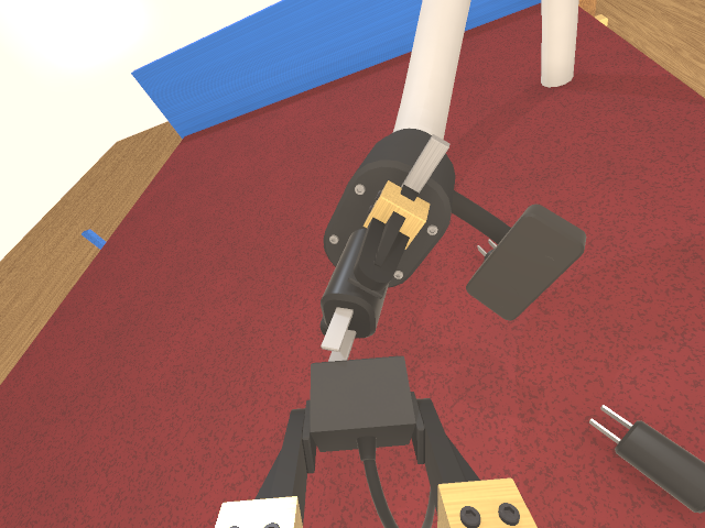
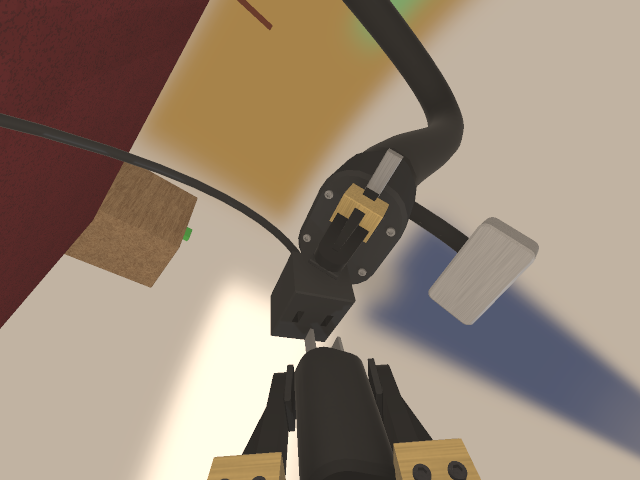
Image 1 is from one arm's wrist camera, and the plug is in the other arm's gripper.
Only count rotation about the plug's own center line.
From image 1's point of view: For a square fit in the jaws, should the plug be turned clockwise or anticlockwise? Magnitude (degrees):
clockwise, 28.0°
